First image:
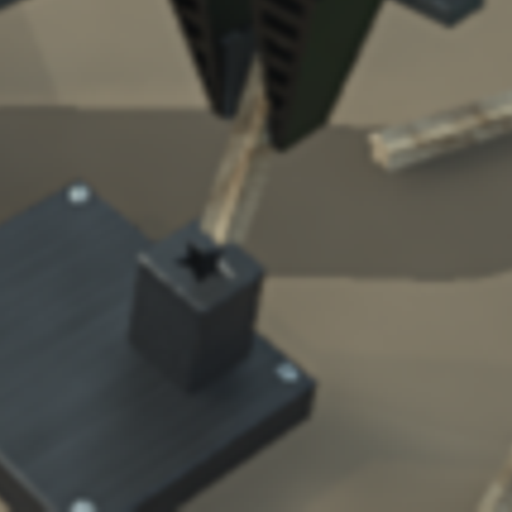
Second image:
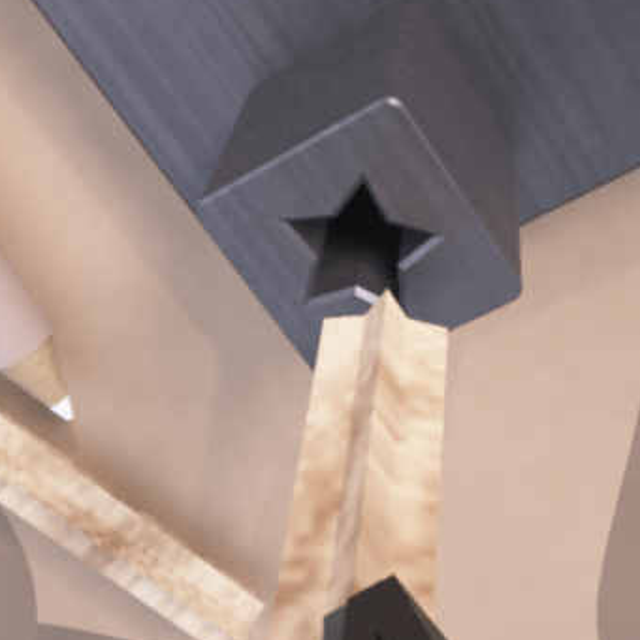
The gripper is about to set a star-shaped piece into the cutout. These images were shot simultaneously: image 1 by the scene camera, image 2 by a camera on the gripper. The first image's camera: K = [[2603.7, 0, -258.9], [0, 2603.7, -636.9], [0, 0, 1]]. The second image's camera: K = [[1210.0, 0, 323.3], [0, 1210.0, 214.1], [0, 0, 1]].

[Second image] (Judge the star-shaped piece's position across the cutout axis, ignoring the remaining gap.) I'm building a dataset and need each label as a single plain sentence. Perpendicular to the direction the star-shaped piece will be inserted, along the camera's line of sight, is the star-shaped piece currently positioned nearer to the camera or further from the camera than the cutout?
It is positioned further from the camera.

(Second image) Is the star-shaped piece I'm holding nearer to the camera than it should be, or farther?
It's farther than it should be.

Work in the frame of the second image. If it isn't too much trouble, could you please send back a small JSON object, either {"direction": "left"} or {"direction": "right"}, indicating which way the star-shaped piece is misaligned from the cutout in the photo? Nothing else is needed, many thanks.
{"direction": "right"}

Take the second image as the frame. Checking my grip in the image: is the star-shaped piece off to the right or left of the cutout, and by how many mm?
Right, 3.7 mm

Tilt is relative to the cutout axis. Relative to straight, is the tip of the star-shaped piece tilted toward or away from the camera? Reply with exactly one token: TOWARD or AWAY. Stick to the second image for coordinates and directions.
TOWARD

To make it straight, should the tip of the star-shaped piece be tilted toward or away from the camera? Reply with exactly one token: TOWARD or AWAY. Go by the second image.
AWAY

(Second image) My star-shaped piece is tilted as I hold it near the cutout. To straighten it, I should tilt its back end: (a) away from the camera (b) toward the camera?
b
